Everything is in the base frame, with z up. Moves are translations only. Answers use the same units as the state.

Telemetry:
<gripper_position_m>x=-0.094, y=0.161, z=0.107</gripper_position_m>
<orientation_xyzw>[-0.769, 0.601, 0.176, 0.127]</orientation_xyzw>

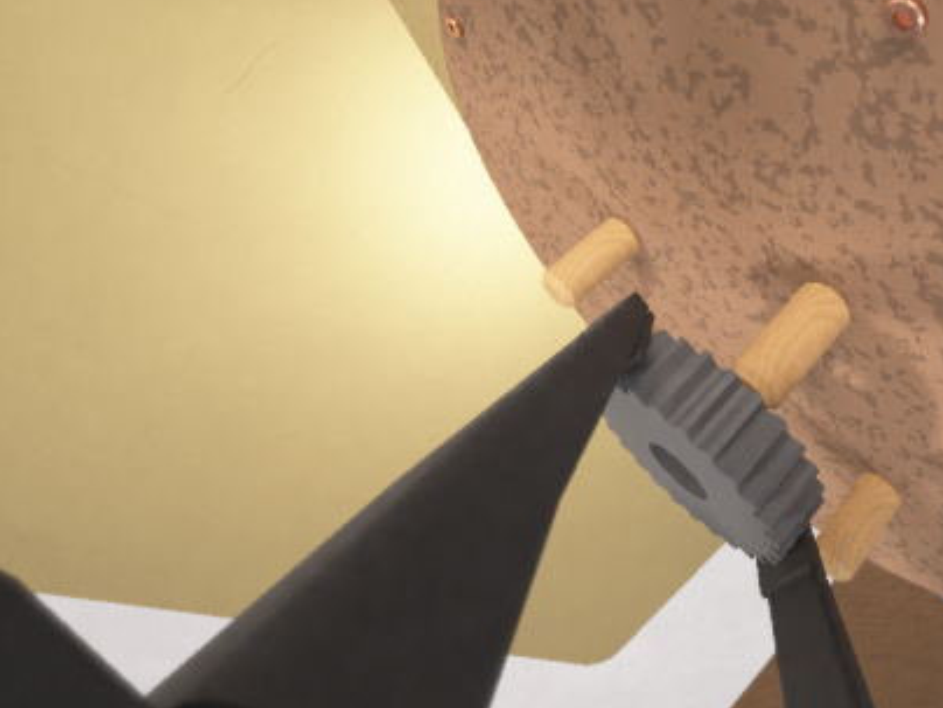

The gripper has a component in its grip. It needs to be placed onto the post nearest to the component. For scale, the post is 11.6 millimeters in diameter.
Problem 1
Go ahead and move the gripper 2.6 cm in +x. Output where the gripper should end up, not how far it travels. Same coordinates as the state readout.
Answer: x=-0.068, y=0.161, z=0.107
